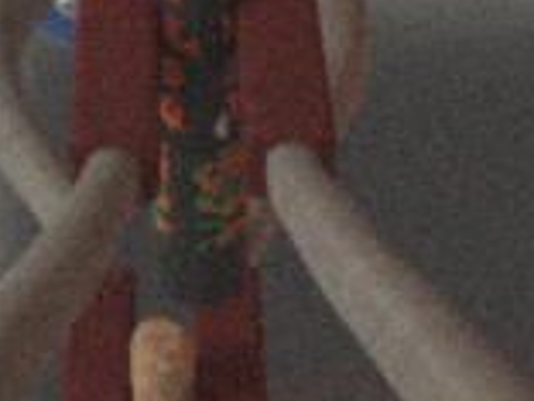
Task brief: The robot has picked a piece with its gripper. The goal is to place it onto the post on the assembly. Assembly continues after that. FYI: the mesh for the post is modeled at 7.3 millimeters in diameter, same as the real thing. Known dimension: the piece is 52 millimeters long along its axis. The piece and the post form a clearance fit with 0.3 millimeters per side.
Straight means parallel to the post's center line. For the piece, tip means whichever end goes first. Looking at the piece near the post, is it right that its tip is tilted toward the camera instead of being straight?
Yes
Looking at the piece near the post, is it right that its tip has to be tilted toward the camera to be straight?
No
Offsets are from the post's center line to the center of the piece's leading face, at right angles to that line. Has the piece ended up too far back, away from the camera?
Yes
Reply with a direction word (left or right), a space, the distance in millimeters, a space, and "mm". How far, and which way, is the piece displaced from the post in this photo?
right 5.0 mm
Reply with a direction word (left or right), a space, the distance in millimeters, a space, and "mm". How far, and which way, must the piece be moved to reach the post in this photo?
left 5.0 mm
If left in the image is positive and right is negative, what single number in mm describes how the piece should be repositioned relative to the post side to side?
+5.0 mm
